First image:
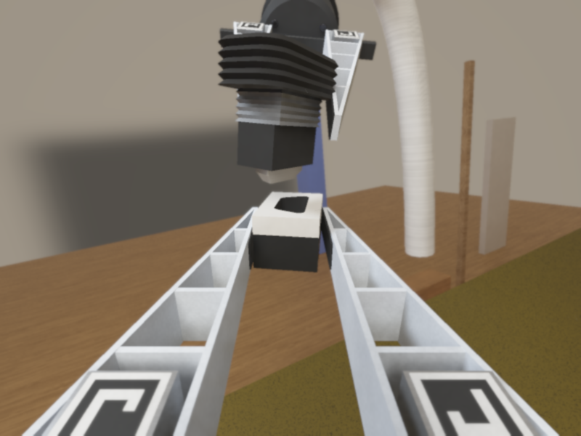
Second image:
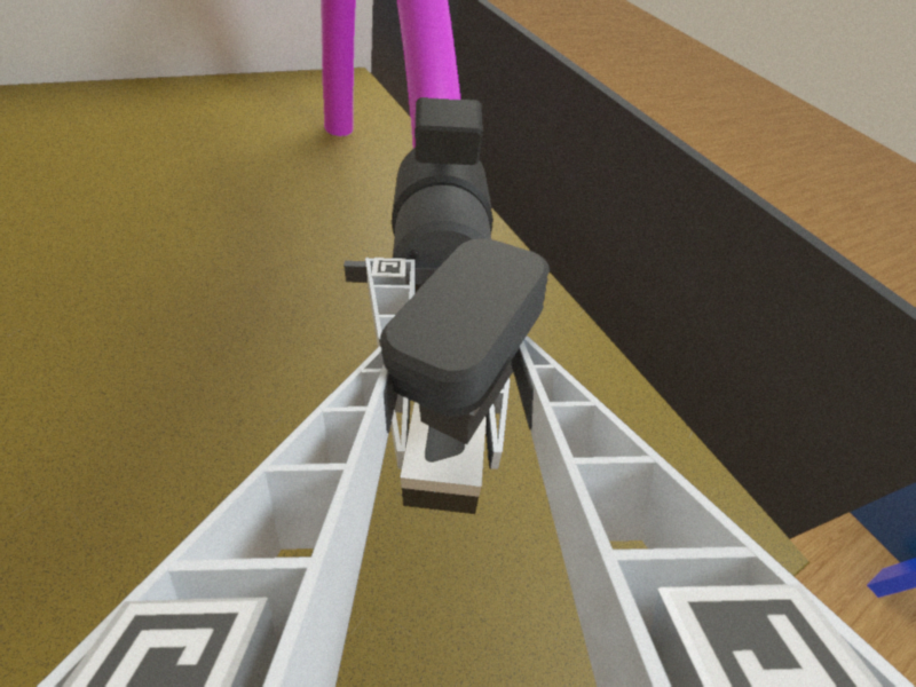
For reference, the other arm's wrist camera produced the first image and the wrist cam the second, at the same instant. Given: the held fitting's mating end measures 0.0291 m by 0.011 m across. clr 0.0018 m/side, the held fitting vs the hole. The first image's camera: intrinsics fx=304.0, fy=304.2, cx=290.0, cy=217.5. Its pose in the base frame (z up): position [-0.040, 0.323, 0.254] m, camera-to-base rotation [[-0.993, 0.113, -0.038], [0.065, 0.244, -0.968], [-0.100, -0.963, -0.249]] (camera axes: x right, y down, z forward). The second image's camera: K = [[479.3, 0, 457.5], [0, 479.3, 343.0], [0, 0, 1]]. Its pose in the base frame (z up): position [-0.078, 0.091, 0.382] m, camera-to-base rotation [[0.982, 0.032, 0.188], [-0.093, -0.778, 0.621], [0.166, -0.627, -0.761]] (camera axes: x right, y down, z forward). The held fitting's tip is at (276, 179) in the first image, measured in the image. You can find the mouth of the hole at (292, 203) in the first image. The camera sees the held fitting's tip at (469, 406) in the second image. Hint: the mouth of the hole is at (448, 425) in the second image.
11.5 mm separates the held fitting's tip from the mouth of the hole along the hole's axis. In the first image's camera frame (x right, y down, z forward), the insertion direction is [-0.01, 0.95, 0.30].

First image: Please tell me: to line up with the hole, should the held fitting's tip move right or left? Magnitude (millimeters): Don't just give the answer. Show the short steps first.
Tip at (276, 179), hole at (292, 203)
Gap along the axis ≈ 11.5 mm
Pushed straight in, it lands at (276, 203)
Its miss has a component of 15.3 px left
Scale that way ≈ 2.08 px/mm
Offset = 15.3 / 2.08 = 7.4 mm
Answer: 7.4 mm right
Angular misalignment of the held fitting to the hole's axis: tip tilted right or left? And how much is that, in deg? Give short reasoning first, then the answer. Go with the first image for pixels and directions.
Tip at (276, 179)
50 mm back along its center line: (284, 61)
If it were straight, that would be at (276, 61)
The difference has a component of 8.1 px right
At about 2.39 px/mm, that's 8.1 / 2.39 = 3.4 mm
Its tail end leans asin(3.4 / 50) = 4° that way, so its tip points left
Answer: 4° left
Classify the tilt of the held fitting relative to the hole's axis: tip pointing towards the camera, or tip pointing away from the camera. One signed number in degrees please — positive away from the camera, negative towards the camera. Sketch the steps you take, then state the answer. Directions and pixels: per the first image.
If it were straight, the held fitting would be seen about 80° from end-on
It's seen about 79° from end-on
Its tail end leans 80 - 79 = 1° towards the camera, so its tip points away from the camera
Answer: 1
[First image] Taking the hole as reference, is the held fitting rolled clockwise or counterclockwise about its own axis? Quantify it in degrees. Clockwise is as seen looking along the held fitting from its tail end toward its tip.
24° clockwise
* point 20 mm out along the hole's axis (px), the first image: (292, 161)
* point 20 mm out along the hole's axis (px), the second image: (450, 393)
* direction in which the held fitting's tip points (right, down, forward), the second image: [0.01, 0.67, 0.74]
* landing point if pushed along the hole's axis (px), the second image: (467, 424)
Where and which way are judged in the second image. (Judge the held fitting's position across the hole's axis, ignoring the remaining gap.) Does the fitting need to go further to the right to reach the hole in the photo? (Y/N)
N
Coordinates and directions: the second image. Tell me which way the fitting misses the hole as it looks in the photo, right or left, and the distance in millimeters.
Right, 7.2 millimeters
